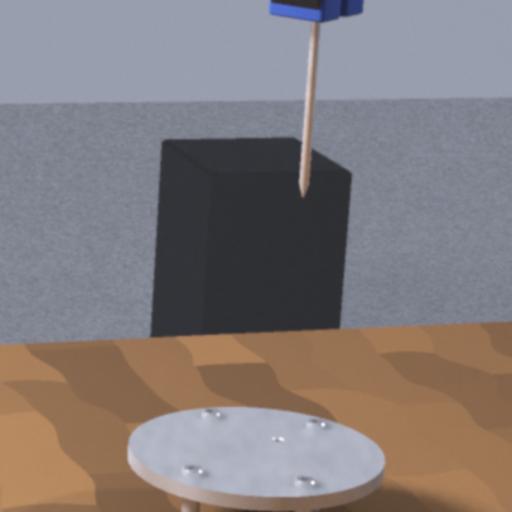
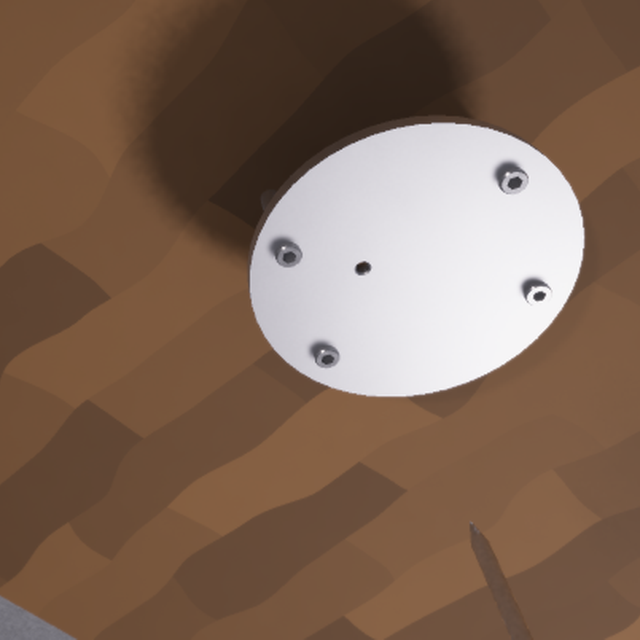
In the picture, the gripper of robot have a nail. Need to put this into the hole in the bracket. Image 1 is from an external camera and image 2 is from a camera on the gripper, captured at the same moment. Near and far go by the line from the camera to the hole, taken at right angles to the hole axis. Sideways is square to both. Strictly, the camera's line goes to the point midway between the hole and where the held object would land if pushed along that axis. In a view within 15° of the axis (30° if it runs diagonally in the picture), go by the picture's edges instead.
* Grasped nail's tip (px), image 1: (303, 197)
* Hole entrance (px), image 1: (277, 439)
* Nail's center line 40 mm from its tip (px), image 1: (313, 56)
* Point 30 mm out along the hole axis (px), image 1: (285, 340)
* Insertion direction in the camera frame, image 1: [-0.06, 0.97, 0.25]
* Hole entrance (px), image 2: (362, 268)
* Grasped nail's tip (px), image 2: (470, 522)
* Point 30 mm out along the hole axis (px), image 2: (400, 353)
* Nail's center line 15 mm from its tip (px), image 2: (510, 612)
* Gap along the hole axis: 72.0 mm
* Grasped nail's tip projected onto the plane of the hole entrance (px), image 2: (356, 262)
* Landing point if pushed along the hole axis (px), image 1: (285, 439)
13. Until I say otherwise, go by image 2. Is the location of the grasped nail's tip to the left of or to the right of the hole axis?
Left
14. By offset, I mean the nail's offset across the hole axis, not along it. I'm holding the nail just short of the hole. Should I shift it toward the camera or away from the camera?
I should shift it away from the camera.
